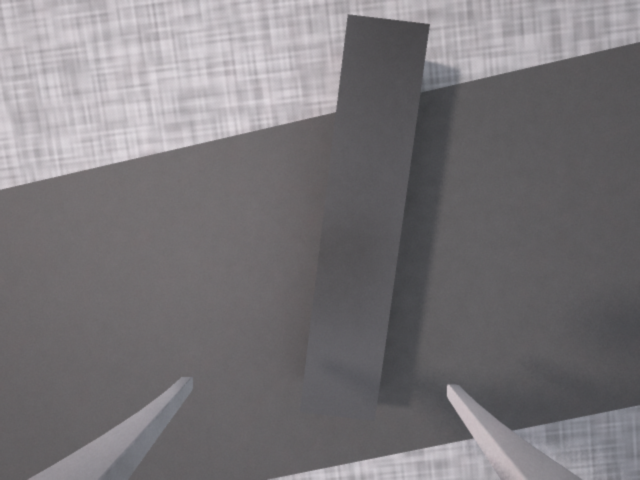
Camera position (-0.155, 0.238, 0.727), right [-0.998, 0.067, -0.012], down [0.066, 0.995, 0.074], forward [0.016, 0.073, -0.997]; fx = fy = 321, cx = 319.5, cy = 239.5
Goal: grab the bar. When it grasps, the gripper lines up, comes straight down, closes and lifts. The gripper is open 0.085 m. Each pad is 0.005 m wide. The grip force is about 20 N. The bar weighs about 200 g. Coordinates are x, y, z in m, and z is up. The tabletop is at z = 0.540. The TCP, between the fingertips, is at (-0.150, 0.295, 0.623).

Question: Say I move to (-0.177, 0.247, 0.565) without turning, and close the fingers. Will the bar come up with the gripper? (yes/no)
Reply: yes

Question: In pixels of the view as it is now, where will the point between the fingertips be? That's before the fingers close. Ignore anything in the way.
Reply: (367, 230)

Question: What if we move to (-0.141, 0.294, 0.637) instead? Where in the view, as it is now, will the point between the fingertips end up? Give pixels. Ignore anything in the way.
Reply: (286, 410)

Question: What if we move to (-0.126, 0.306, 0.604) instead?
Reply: (261, 390)

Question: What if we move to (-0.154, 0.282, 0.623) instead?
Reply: (327, 348)

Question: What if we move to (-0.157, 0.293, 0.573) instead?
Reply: (335, 327)

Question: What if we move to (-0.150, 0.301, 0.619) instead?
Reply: (320, 396)

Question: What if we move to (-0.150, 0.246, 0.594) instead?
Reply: (312, 236)

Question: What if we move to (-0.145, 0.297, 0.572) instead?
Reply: (310, 336)

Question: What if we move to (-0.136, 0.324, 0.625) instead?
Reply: (283, 475)
